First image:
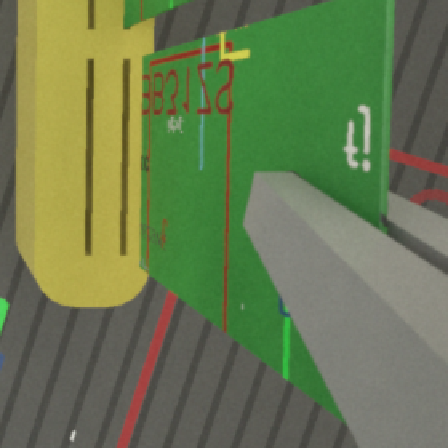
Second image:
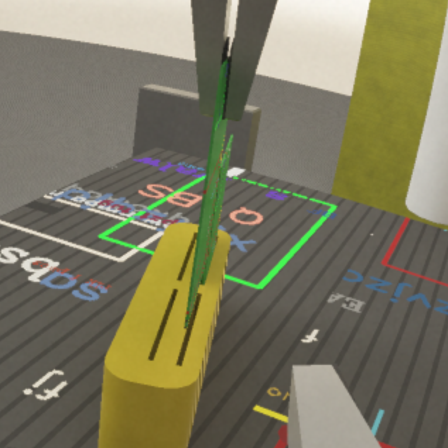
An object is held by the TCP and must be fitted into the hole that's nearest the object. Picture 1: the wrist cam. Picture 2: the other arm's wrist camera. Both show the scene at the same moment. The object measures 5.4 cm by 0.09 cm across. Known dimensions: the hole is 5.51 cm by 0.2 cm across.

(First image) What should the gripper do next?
It's lined up and straight, so push it straight in.
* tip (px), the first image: [142, 162]
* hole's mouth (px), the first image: [124, 158]
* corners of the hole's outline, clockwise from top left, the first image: [122, 59], [130, 59], [126, 255], [119, 255]
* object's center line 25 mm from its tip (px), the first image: [180, 171]
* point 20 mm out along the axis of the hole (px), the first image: [149, 164]
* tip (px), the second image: [195, 293]
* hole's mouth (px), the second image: [190, 326]
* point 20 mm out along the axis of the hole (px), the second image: [197, 278]
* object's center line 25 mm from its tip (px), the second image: [205, 229]
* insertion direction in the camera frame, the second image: [-0.11, 0.85, 0.52]
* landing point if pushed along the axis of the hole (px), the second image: [190, 326]
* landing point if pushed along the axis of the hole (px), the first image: [125, 158]
